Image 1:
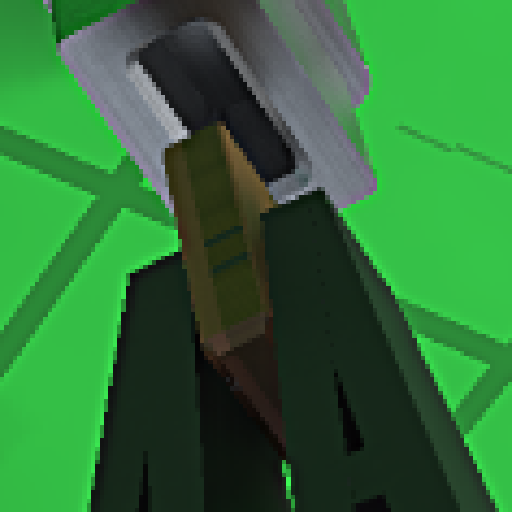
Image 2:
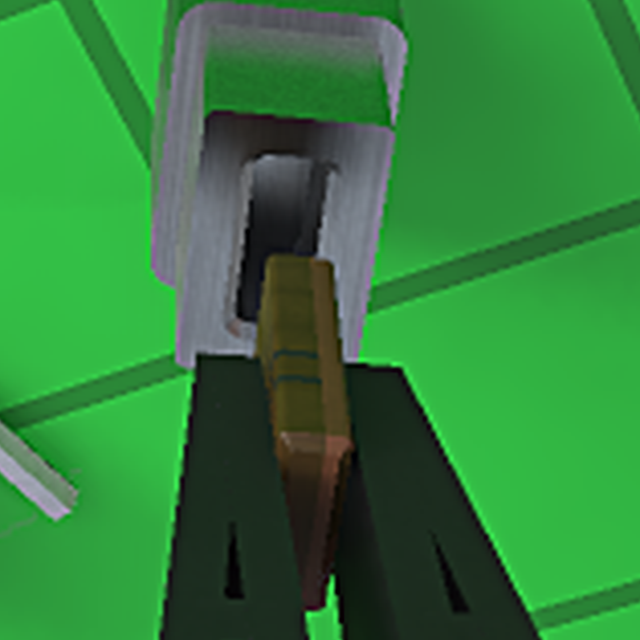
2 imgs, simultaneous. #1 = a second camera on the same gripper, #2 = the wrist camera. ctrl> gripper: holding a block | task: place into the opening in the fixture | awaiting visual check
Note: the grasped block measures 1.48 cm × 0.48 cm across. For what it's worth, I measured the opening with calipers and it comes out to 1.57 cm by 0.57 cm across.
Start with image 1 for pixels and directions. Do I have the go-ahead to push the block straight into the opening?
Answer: Yes. It's lined up and straight, so push it straight in.
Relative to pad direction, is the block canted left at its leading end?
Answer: yes
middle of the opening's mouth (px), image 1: (220, 118)
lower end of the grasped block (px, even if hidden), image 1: (238, 201)
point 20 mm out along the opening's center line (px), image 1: (267, 309)
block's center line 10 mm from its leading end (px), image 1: (263, 301)
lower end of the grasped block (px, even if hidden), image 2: (288, 332)
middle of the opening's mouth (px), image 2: (281, 250)
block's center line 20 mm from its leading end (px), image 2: (302, 530)
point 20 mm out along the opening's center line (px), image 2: (294, 428)
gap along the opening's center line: 9 mm
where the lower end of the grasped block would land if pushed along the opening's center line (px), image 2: (282, 253)
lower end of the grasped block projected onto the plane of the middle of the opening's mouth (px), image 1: (217, 117)
